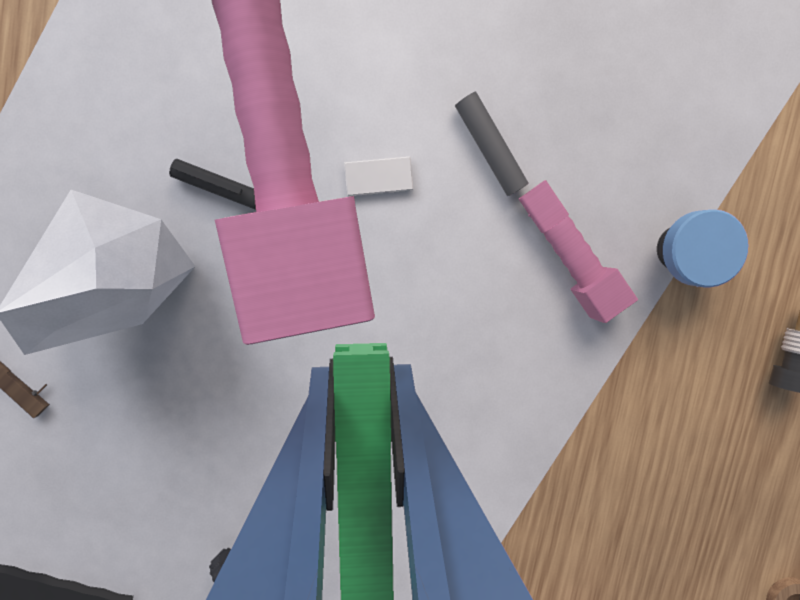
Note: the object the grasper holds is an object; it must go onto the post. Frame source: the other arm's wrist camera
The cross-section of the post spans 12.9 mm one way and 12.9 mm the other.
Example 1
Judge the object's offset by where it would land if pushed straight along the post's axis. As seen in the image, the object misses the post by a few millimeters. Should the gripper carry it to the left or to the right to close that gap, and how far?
To the right, 9.8 mm

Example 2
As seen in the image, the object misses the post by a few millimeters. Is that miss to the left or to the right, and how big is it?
To the left, 9.8 mm

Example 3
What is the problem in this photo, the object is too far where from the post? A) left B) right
A

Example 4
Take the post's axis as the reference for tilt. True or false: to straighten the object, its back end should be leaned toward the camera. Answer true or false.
false

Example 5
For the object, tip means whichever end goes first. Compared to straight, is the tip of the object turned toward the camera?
No

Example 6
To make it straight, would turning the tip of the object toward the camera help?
Yes

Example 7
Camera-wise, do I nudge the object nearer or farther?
farther

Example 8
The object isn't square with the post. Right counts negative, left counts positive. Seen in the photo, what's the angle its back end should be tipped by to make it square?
-9°

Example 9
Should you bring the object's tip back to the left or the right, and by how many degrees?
The left, 9°
